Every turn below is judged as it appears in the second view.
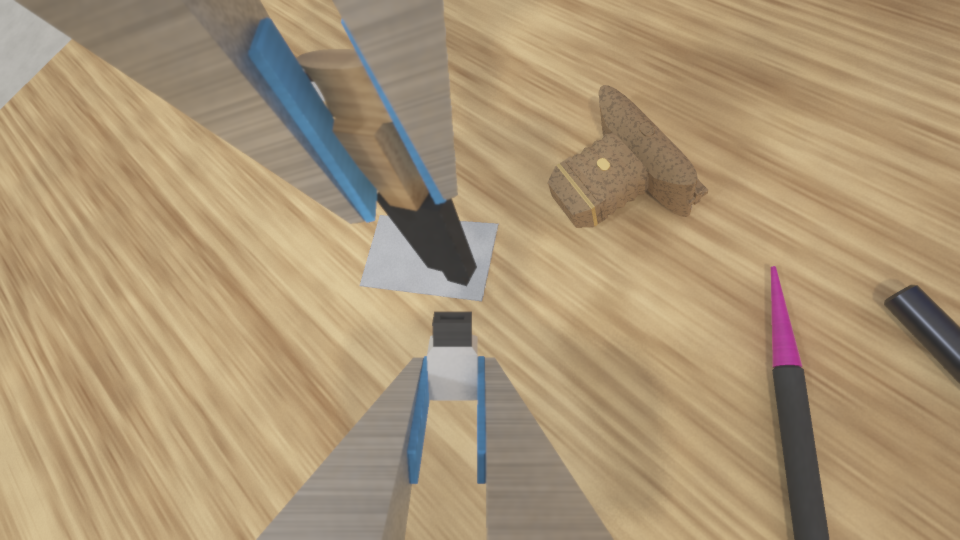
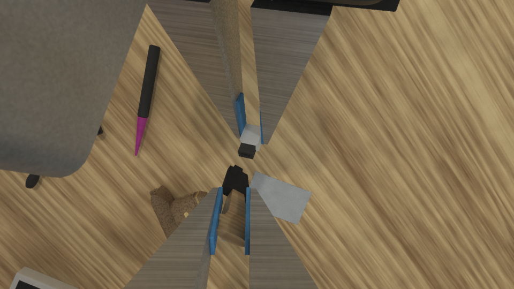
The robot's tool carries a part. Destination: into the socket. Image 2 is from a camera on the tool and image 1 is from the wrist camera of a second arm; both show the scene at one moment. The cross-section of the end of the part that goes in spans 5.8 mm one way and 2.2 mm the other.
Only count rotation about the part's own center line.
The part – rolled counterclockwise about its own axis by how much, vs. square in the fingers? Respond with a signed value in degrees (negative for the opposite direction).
-32
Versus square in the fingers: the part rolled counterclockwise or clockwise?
Clockwise
